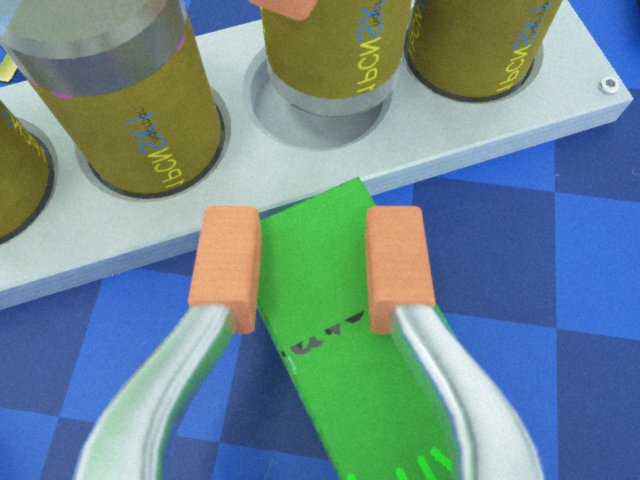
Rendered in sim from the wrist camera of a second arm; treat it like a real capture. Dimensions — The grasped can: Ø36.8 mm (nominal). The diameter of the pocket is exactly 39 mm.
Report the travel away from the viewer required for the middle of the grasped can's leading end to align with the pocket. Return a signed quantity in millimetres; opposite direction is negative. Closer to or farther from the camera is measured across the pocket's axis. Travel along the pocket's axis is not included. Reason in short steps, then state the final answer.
Leading end at [333, 69], pocket at [317, 86]
Gap along the axis ≈ 2.8 mm
Pushed straight in, it lands at [333, 76]
Its miss has a component of 10.5 px away from the viewer
Scale that way ≈ 2.84 px/mm
Offset = 10.5 / 2.84 = 3.7 mm
=> -3.7
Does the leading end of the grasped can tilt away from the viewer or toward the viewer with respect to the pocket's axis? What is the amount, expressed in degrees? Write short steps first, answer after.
If it were straight, the grasped can would be seen about 40° from end-on
It's seen about 43° from end-on
Its tail end leans 43 - 40 = 3° away from the viewer, so its leading end points toward the viewer
=> 3° toward
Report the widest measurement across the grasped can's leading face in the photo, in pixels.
115
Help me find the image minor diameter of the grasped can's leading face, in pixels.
88
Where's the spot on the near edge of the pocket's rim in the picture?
[317, 145]
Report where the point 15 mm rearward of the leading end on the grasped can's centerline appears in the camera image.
[334, 28]
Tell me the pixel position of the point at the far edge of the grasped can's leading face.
[333, 27]
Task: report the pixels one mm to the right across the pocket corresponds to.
3.5
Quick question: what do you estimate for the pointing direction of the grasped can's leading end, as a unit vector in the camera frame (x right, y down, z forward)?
[0.00, 0.43, 0.90]
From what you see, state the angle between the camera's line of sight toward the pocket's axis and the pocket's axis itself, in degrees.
38
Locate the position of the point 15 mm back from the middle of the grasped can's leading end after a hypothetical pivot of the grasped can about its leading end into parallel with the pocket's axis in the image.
[334, 31]
